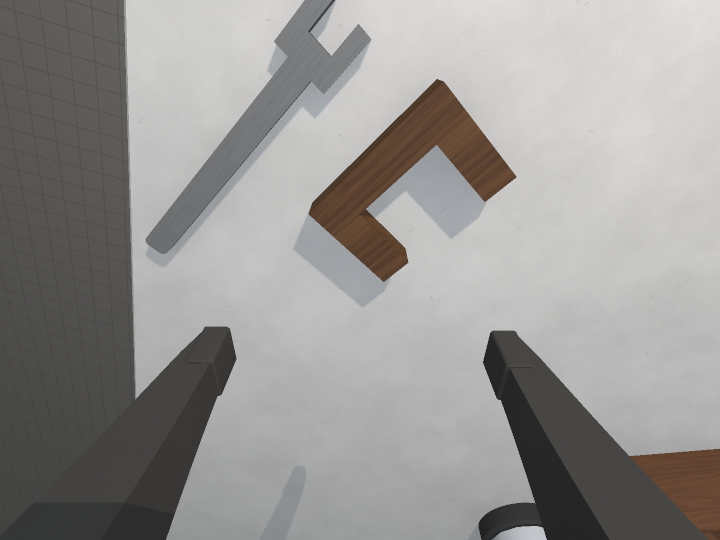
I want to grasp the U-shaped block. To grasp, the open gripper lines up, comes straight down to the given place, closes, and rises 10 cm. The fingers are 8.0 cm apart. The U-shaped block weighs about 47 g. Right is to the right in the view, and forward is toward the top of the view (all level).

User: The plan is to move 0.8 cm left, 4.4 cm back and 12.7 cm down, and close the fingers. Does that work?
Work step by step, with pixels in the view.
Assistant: Open fingertips: [290, 264] and [408, 266]
Their height above the table: 0.4 cm
Way in: clear.
The fingers overlap it by 1.6 cm from their tips.
They only catch its edge, so the first finger pushes it aside.
Answer: No
